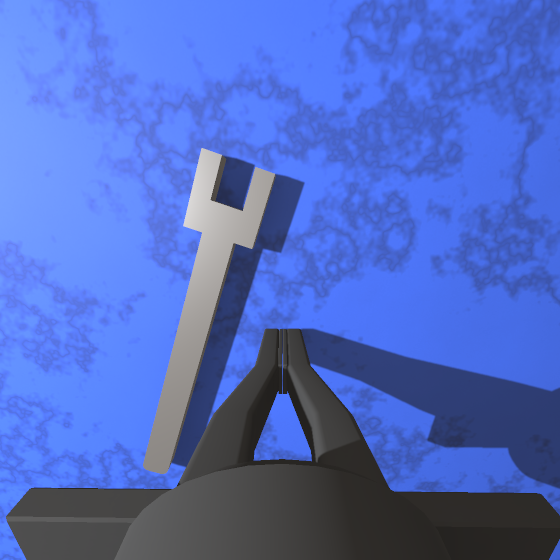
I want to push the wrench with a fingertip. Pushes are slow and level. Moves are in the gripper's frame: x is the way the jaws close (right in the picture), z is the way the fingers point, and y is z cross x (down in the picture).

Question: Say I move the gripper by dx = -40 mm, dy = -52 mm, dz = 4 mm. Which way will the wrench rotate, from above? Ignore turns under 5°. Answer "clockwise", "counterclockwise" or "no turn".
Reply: counterclockwise
